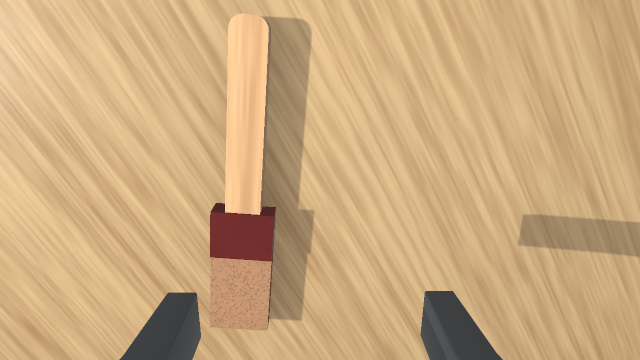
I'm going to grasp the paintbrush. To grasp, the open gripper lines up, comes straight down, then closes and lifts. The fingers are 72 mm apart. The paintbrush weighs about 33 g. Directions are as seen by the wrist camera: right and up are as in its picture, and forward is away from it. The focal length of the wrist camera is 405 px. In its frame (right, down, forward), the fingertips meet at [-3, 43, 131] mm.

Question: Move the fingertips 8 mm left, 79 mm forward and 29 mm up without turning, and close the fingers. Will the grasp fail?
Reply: Yes.

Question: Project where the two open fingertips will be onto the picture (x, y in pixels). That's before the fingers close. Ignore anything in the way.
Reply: [230, 208] and [369, 207]

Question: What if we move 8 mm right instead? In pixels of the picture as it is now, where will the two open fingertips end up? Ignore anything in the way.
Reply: [222, 315] and [445, 314]

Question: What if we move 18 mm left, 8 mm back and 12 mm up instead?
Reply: [132, 285] and [370, 284]

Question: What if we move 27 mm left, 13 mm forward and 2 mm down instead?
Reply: [132, 308] and [336, 307]

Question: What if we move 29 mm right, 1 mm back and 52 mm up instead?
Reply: [290, 152] and [513, 153]

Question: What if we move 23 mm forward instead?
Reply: [217, 295] and [407, 294]
